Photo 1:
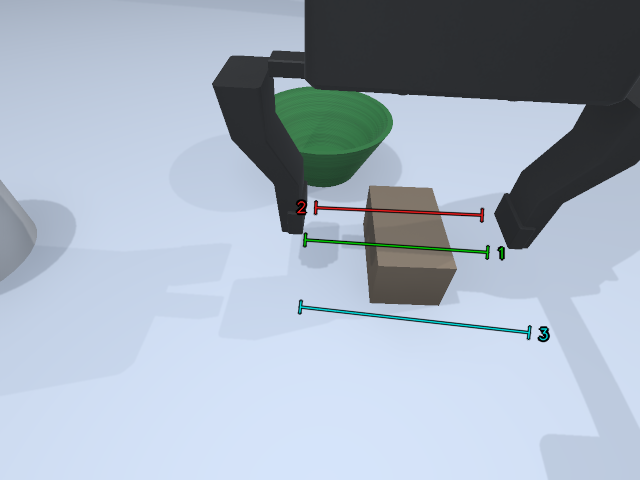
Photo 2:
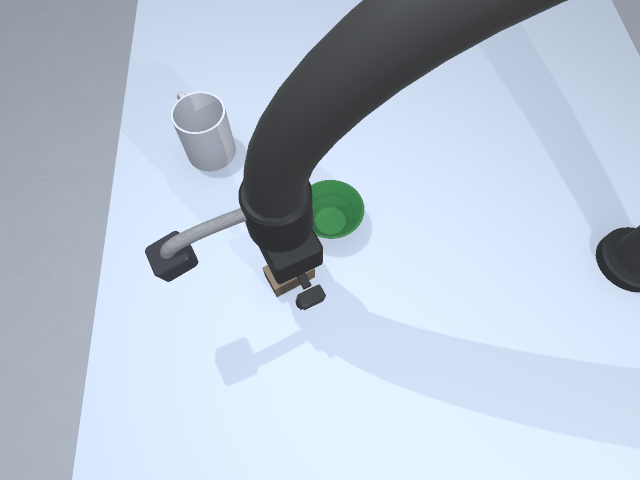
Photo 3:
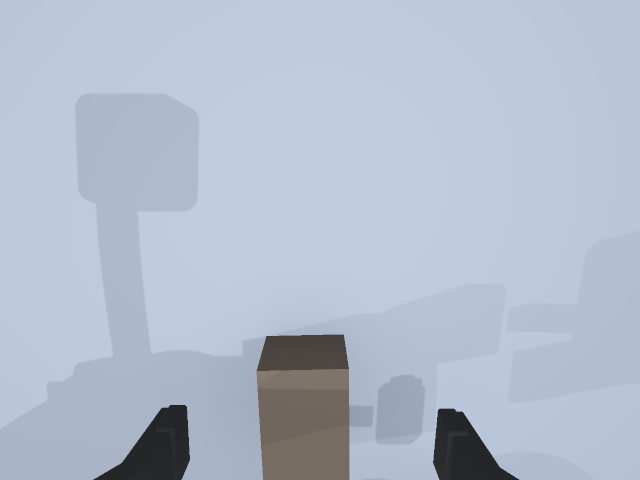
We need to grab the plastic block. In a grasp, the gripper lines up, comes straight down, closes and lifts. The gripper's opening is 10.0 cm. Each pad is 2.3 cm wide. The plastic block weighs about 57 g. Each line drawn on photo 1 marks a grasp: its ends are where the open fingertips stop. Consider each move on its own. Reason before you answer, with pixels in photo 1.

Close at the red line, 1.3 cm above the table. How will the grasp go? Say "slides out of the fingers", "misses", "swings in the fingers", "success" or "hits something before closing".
Open fingertips: (315, 207) and (482, 215)
Way in: clear.
The fingers overlap it by 1.7 cm from their tips.
Width at the pads: 3.5 cm
Once gripped, the pads press on it head-on.
Weight: about 57 g
Center of mass: (402, 242), 2.6 cm horizontally from the middle of where it's gripped
The pads can hold that.
Answer: success

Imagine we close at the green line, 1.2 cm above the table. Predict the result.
Open fingertips: (305, 239) and (487, 252)
Way in: clear.
The fingers overlap it by 1.9 cm from their tips.
Width at the pads: 3.5 cm
Once gripped, the pads press on it head-on.
Weight: about 57 g
Center of mass: (402, 242), 0.1 cm horizontally from the middle of where it's gripped
The pads can hold that.
Answer: It's held firmly, and lifts cleanly.
